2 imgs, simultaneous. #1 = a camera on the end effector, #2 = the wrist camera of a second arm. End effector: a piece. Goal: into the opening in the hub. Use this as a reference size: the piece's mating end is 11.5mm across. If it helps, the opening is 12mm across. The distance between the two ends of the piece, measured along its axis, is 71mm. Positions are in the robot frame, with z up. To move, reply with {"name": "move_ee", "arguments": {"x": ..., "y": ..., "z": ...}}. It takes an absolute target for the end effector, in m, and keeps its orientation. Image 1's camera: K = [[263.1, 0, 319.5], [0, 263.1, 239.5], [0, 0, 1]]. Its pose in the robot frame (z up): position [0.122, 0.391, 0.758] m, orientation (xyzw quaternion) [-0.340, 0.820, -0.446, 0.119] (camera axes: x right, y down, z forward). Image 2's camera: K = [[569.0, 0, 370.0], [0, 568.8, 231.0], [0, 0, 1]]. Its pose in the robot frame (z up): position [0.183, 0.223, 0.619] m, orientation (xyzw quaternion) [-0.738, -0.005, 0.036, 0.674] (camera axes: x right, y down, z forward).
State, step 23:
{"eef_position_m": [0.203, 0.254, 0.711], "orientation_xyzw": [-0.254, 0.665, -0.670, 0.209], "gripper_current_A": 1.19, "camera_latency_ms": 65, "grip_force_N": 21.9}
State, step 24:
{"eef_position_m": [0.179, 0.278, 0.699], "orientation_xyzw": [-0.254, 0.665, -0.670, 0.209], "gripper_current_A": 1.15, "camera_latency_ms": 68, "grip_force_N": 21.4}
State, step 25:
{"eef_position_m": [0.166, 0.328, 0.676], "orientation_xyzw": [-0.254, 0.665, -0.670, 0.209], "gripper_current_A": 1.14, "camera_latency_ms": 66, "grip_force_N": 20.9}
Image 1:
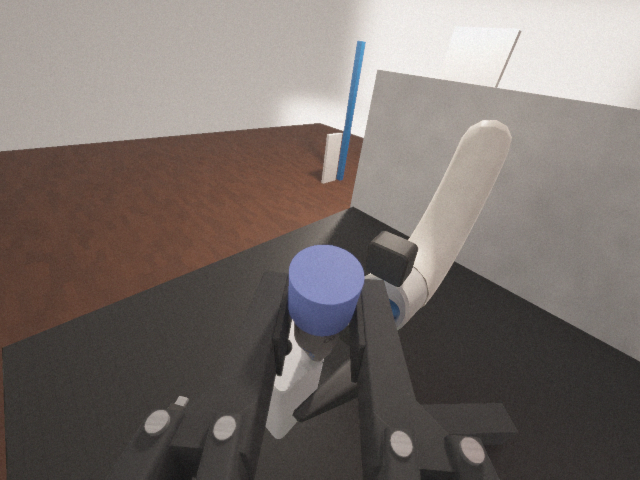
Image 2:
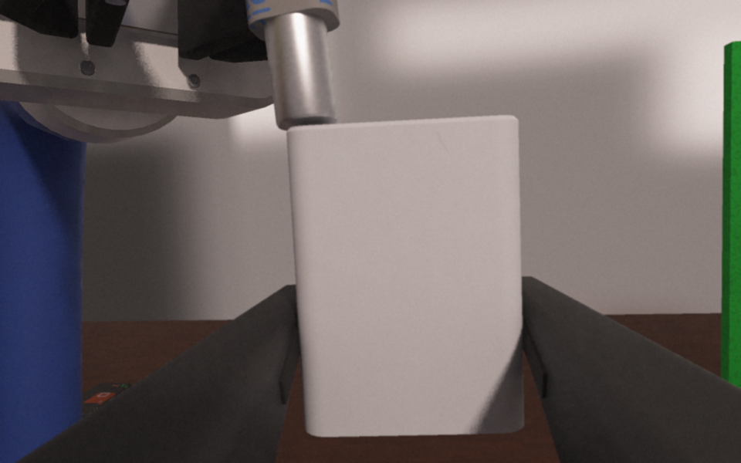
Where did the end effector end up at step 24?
[0.179, 0.278, 0.699]
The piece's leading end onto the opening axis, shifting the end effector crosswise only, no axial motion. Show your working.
Now at [0.166, 0.328, 0.676]
Move by [0.017, 0.006, 0.000]
x: 0.166 + 0.017 = 0.183
y: 0.328 + 0.006 = 0.334
z: 0.676 + 0.000 = 0.676
=> {"name": "move_ee", "arguments": {"x": 0.183, "y": 0.334, "z": 0.676}}
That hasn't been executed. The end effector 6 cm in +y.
{"name": "move_ee", "arguments": {"x": 0.166, "y": 0.388, "z": 0.676}}
